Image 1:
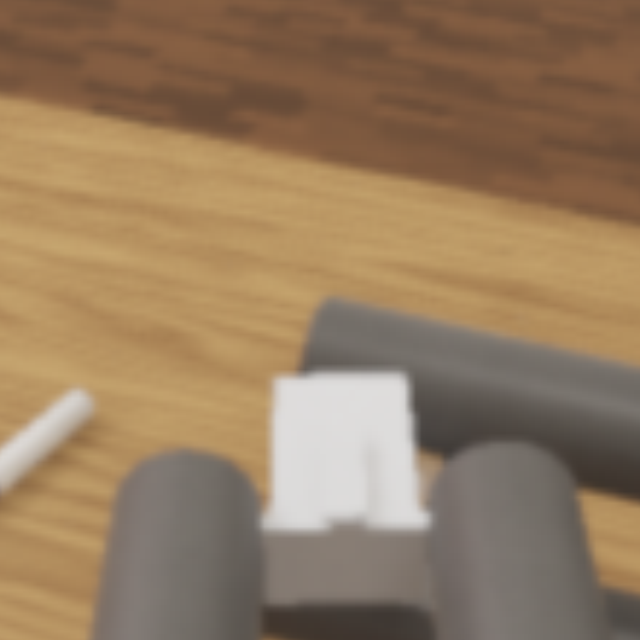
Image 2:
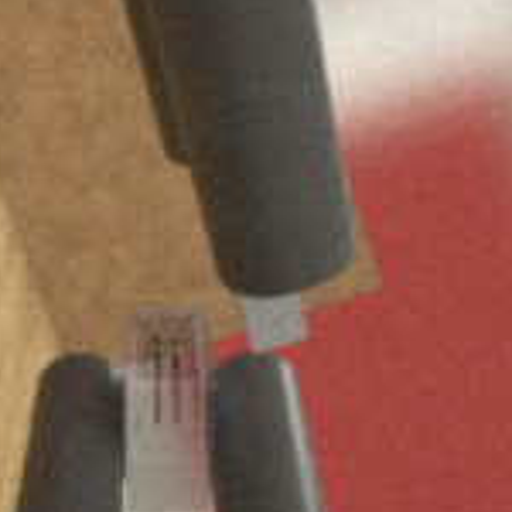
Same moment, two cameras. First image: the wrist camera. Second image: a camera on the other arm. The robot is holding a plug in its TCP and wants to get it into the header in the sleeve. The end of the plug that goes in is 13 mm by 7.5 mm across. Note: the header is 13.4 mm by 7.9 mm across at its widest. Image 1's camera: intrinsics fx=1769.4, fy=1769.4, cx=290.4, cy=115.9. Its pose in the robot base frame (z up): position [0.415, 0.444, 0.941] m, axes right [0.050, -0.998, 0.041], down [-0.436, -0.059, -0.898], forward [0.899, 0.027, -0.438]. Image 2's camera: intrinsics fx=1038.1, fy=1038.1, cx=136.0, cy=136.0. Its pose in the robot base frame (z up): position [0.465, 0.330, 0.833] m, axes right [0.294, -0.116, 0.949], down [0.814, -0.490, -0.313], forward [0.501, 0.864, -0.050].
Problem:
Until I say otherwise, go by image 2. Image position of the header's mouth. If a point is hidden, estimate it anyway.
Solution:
(166, 345)
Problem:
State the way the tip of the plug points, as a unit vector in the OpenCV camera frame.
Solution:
[0.24, 0.81, 0.54]
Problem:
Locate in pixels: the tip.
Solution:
(267, 315)
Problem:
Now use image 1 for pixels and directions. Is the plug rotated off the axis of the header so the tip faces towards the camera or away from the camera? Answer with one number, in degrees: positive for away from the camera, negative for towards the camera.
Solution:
-13
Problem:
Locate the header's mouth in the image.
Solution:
(361, 540)
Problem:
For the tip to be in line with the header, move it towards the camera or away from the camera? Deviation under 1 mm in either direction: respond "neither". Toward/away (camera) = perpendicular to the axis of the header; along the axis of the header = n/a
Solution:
away
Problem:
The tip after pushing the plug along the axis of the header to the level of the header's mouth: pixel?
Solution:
(341, 402)
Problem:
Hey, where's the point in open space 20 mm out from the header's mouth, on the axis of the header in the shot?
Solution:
(357, 627)
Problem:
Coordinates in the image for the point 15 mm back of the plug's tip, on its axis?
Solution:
(343, 492)
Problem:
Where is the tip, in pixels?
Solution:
(341, 406)
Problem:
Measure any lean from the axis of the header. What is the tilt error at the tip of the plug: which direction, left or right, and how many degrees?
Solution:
Left, 4°
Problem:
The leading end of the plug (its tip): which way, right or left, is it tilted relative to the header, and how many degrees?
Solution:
Left, 4°
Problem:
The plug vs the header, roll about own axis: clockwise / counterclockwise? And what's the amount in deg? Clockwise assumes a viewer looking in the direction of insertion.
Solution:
11° counterclockwise
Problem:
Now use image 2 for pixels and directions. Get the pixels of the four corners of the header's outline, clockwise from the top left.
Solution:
(137, 315), (192, 314), (197, 378), (137, 379)
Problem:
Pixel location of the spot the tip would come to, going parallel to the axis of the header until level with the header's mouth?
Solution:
(266, 322)
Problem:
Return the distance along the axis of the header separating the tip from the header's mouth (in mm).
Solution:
1
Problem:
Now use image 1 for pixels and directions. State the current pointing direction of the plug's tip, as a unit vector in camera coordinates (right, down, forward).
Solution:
[0.01, -0.39, 0.92]
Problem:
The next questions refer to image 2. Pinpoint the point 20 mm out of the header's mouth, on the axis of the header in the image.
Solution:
(165, 223)
